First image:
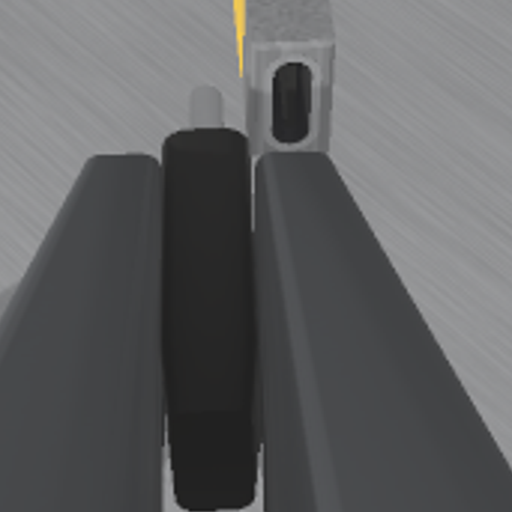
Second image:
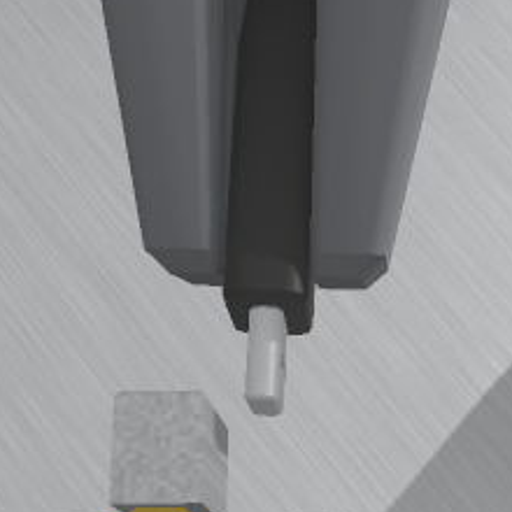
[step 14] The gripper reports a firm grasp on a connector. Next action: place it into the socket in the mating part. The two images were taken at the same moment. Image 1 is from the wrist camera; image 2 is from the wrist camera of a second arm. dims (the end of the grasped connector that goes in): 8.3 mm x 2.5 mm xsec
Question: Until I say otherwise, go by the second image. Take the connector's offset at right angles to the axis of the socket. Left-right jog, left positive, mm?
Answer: 6.6 mm
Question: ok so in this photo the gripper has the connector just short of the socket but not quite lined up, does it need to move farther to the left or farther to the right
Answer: farther to the left
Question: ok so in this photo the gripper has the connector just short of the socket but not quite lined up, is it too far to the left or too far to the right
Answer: too far to the right
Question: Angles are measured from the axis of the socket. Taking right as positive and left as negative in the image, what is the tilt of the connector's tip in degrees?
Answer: -2°
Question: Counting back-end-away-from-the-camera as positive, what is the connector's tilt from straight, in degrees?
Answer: -3 degrees
